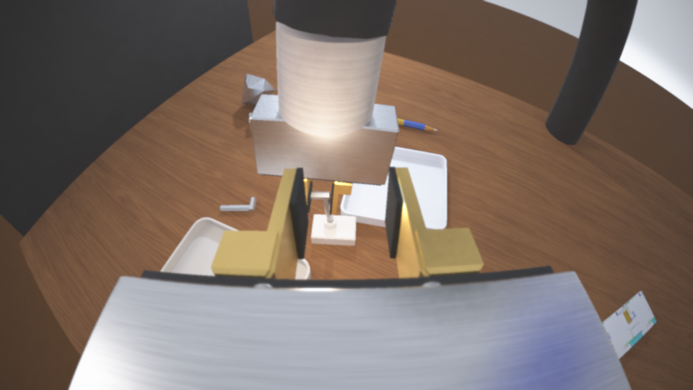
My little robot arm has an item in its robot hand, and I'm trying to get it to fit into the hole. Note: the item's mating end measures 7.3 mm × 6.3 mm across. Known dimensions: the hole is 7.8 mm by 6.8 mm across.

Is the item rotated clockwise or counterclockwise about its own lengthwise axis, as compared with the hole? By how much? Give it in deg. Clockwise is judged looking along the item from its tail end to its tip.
Hard to tell from this view: somewhere between 29.0° clockwise and 10.0° counterclockwise. A closer look or another angle would help.
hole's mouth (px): (330, 220)
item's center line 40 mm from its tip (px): (325, 194)
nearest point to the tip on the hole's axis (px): (330, 219)
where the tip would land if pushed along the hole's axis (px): (330, 220)
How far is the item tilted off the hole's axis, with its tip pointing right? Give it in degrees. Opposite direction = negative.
4.9
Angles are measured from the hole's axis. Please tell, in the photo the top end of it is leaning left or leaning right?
left
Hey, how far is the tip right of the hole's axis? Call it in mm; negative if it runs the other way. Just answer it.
0
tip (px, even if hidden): (330, 218)
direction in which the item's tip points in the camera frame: [0.06, 0.62, 0.78]
